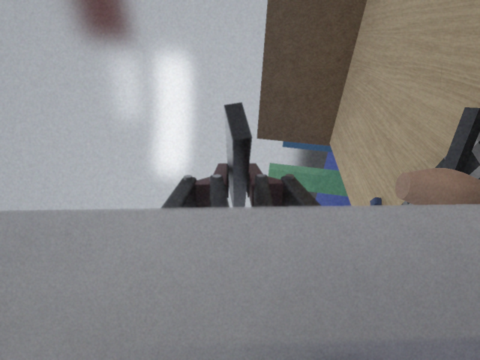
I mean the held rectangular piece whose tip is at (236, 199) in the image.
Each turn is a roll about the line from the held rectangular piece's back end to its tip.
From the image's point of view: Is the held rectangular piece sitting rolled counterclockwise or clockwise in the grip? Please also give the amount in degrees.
Counterclockwise, 11°
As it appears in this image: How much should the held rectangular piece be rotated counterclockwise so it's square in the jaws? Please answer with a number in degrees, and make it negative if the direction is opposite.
-11
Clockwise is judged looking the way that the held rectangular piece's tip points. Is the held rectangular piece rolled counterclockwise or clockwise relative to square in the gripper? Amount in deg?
Counterclockwise, 11°
